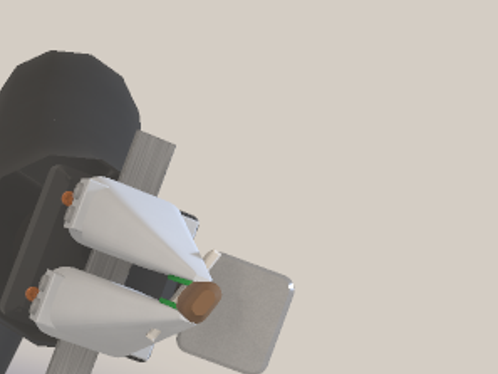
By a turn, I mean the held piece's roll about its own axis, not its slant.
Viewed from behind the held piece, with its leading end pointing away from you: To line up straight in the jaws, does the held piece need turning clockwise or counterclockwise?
clockwise

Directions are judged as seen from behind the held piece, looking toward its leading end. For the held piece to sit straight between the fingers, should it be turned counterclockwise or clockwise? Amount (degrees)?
18° clockwise
